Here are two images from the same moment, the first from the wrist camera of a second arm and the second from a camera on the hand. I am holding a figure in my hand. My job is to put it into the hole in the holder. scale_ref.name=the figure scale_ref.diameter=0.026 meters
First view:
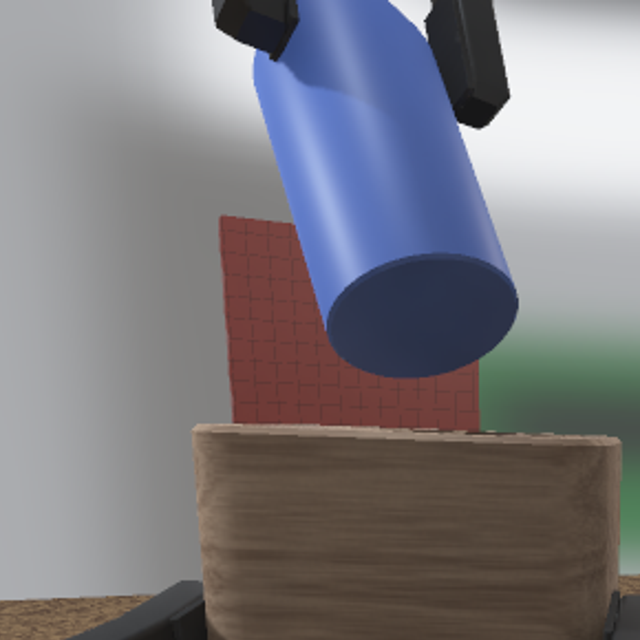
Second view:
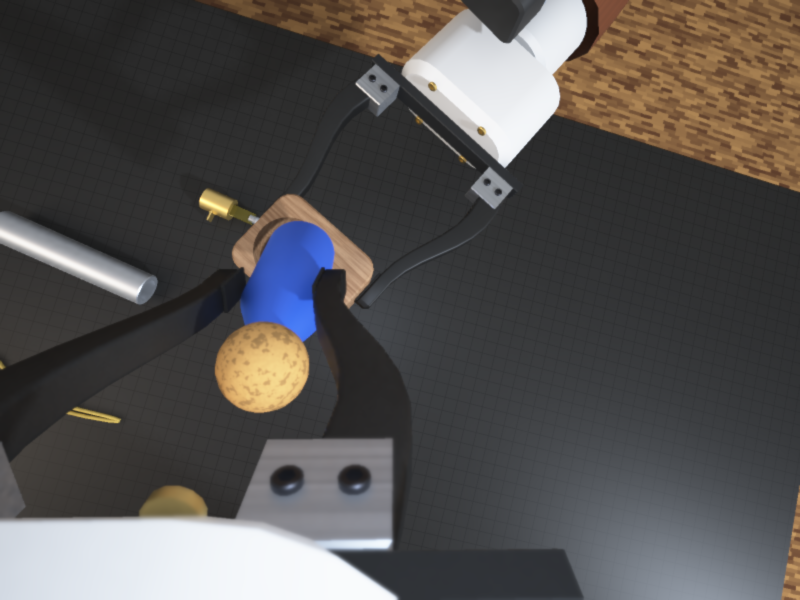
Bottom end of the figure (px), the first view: (426, 323)
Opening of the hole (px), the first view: (486, 433)
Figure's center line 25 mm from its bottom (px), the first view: (379, 177)
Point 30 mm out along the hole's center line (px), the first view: (484, 207)
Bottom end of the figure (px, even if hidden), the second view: (301, 251)
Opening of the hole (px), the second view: (288, 250)
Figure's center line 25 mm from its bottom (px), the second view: (291, 281)
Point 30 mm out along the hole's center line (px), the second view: (275, 236)
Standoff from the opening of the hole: 14.4 mm
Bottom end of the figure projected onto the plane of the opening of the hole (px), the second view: (305, 257)
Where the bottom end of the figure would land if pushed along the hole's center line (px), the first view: (429, 431)

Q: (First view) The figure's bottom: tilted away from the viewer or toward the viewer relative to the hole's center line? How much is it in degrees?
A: 32° toward

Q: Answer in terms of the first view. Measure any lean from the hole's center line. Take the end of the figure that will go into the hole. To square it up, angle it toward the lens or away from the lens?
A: Away from the lens

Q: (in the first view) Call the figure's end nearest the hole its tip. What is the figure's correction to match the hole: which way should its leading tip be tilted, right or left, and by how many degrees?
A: Left, 15 degrees

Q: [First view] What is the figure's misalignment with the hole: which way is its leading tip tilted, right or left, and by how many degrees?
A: Right, 15 degrees

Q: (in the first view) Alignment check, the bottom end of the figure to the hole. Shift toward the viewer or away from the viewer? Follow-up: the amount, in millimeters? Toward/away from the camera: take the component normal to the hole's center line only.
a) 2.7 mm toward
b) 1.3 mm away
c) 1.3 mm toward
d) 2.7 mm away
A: b

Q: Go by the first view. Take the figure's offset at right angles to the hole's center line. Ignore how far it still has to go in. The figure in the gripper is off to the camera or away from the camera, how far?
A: To the camera, 1.3 mm.
